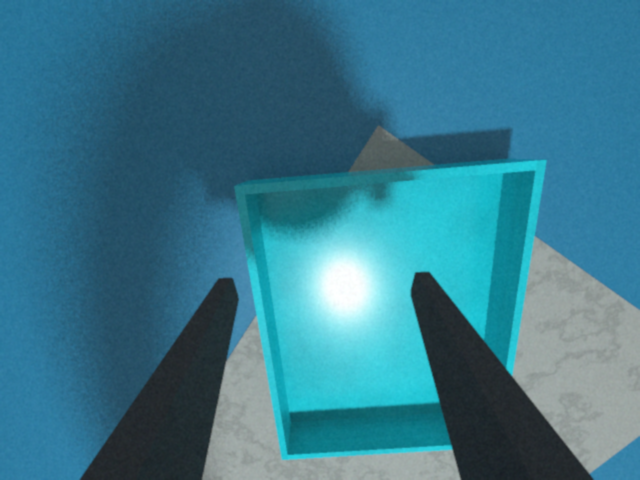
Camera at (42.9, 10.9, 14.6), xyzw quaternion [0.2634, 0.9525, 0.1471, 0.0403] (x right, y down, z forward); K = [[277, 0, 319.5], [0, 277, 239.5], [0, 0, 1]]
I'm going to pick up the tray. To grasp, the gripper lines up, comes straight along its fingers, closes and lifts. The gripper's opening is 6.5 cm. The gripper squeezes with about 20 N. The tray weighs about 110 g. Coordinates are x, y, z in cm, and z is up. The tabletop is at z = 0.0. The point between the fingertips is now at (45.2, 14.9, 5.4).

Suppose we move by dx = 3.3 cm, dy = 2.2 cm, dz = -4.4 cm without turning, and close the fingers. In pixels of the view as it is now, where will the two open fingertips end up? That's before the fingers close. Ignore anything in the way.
(233, 308) and (350, 305)

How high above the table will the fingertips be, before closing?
1.0 cm

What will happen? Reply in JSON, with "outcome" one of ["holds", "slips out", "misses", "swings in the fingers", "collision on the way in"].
{"outcome": "holds"}
